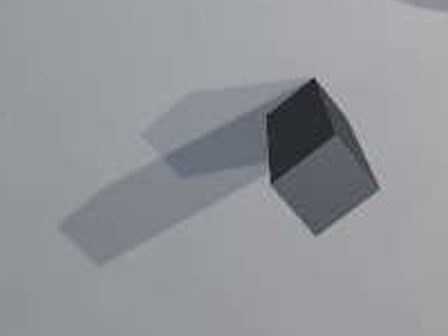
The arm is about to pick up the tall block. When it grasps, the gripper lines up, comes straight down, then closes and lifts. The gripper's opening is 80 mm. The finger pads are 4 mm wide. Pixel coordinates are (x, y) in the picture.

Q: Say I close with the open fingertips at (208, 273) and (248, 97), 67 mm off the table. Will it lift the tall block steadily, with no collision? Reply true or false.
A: false
